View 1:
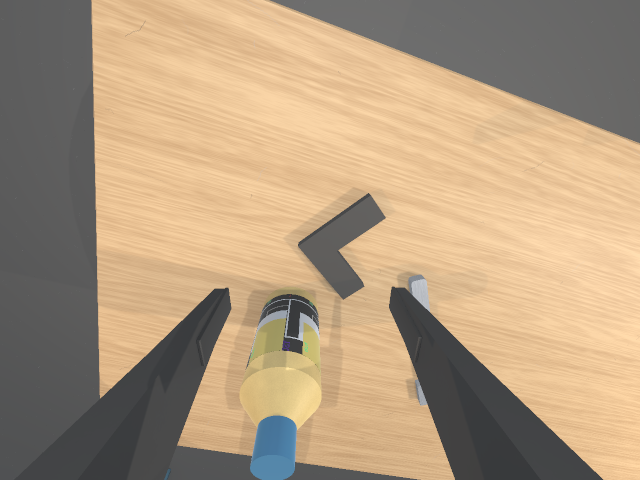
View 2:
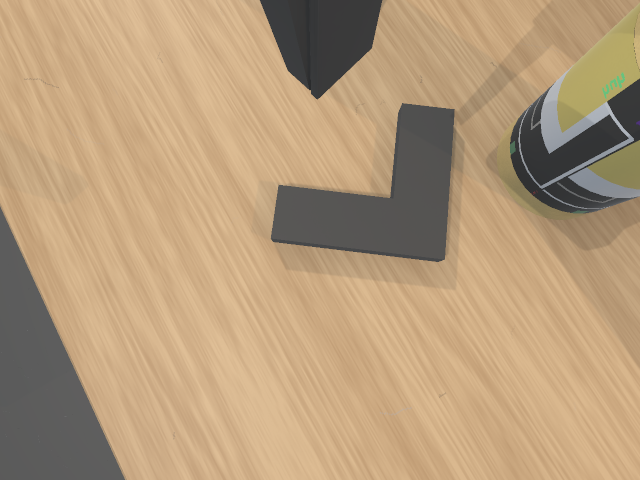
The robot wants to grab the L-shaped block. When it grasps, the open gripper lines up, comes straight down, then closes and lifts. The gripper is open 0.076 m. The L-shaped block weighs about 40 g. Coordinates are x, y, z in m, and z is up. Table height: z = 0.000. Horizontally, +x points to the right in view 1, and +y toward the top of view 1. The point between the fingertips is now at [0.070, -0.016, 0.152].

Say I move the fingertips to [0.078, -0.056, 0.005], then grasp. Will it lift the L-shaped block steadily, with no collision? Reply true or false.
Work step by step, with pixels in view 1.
Open fingertips: [283, 248] and [354, 248]
Their height above the table: 0.005 m
Way in: clear.
The fingers overlap it by 0.006 m from their tips.
Width at the pads: 0.048 m
Once gripped, the pads press on it about 20° from head-on.
Weight: about 40 g
Center of mass: [340, 247], 0.020 m horizontally from the middle of where it's gripped
The pads can hold that.
Answer: true
